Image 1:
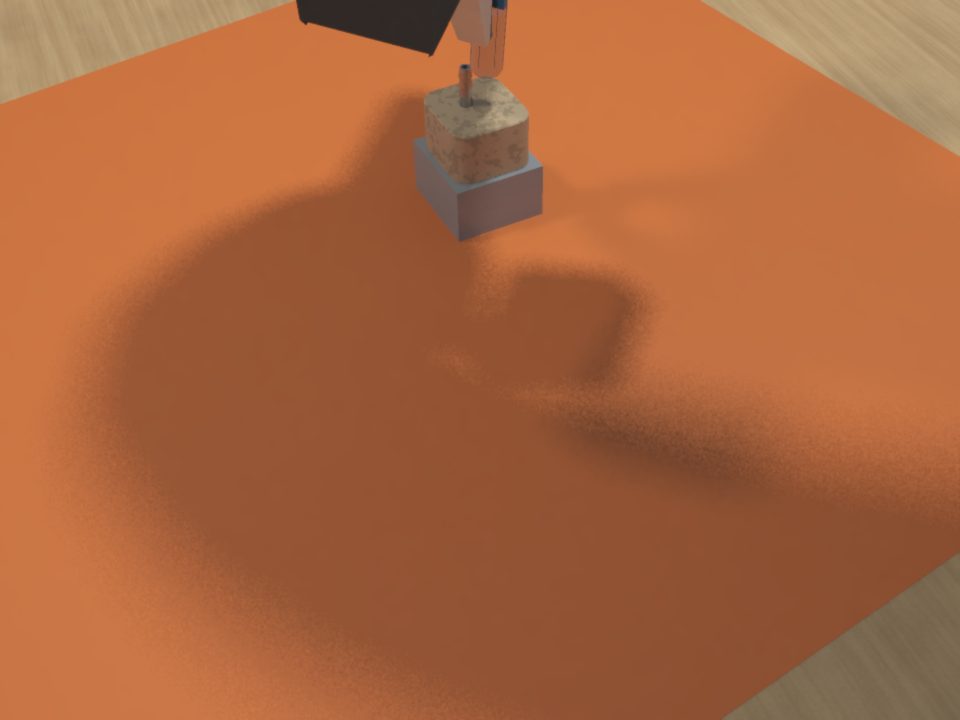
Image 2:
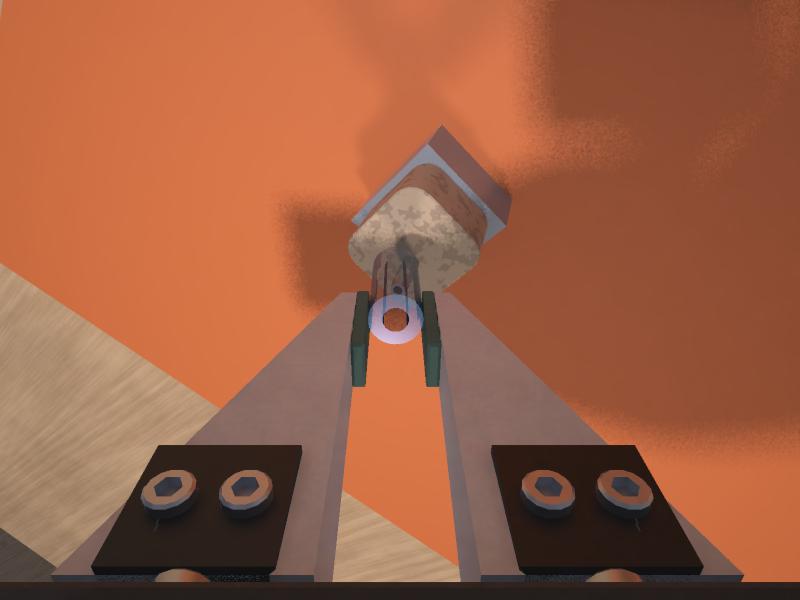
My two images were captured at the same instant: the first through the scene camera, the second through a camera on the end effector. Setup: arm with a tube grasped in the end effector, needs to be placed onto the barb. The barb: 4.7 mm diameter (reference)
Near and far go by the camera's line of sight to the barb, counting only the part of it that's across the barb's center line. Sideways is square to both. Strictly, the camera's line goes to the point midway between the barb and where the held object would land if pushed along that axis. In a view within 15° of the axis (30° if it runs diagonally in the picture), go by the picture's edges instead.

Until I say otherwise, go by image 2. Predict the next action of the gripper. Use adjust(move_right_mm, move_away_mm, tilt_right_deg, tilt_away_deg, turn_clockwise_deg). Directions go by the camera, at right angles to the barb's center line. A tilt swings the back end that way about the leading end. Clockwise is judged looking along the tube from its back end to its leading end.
adjust(3.0, 6.7, -10, 14, 0)
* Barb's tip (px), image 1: (465, 66)
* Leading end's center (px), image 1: (486, 66)
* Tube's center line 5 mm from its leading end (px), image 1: (487, 55)
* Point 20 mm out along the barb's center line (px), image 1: (463, 10)
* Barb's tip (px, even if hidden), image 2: (397, 290)
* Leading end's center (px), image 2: (395, 267)
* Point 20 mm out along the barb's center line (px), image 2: (374, 337)
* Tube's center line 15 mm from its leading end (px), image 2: (395, 293)
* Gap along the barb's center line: 1.6 mm
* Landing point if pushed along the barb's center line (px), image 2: (397, 264)
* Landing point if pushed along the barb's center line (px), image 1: (486, 70)
